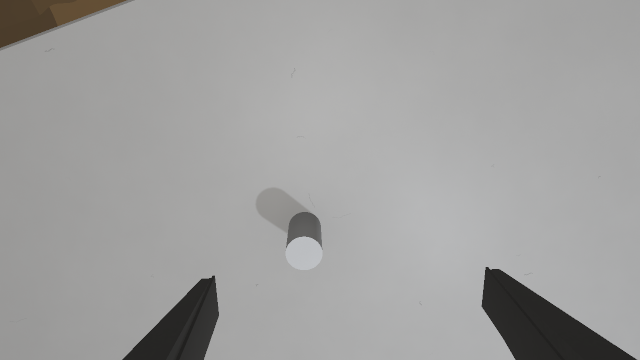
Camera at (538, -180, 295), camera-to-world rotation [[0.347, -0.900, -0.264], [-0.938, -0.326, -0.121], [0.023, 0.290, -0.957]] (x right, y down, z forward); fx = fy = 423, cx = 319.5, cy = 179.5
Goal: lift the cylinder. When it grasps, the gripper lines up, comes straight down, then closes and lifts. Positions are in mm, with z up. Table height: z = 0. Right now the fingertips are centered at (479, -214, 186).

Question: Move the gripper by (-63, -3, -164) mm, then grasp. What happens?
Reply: It's held firmly, and lifts cleanly.

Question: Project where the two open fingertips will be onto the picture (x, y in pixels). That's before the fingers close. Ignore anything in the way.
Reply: (244, 242) and (355, 239)

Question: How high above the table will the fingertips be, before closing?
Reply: 22 mm
